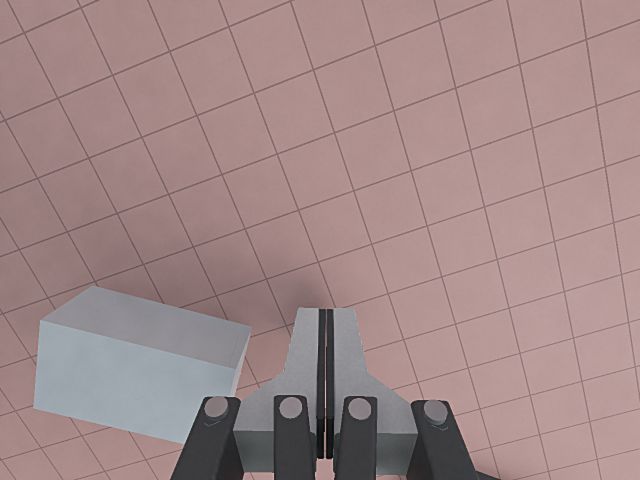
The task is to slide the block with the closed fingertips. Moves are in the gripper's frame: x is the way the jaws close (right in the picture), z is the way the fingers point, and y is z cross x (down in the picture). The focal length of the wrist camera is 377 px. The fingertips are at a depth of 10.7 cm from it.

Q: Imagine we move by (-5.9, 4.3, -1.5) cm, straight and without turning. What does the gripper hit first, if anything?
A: The block
